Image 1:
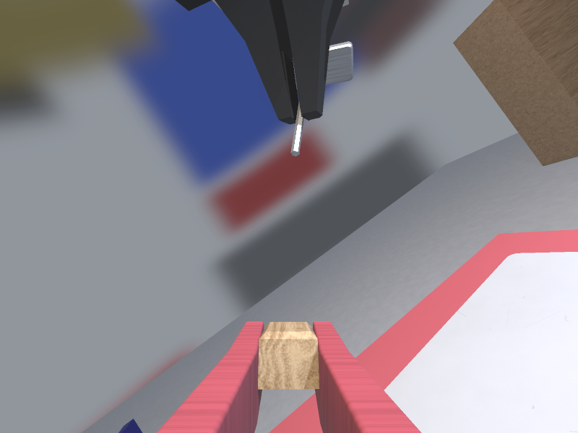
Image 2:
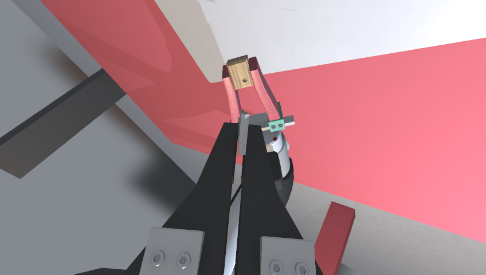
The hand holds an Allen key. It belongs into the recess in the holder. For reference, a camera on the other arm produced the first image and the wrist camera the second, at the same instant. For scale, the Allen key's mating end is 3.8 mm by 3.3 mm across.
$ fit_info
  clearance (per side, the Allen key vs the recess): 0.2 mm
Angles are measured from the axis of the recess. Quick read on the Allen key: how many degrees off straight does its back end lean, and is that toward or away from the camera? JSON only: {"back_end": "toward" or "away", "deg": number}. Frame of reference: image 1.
{"back_end": "away", "deg": 11.5}
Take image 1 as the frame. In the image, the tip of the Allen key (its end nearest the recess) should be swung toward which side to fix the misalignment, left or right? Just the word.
right
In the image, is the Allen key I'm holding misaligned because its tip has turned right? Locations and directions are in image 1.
No
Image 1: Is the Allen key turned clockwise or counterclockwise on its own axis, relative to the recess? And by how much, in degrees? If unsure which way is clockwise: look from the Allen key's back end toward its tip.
Can't tell exactly from this view: somewhere between 54.0° clockwise and 1.0° clockwise. A closer look or another angle would help.
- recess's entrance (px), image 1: (296, 328)
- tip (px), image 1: (294, 153)
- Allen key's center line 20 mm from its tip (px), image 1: (299, 122)
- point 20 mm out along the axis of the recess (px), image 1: (295, 271)
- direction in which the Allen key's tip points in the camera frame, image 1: [-0.12, 0.88, -0.46]
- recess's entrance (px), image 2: (244, 80)
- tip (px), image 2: (240, 119)
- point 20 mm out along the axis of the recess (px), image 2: (243, 88)
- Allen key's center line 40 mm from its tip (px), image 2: (241, 144)
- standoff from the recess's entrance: 70 mm
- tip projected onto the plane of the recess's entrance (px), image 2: (245, 81)
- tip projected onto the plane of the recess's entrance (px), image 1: (297, 329)
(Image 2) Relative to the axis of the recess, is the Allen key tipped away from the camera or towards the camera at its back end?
towards
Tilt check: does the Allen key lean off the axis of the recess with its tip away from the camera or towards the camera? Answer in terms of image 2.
away
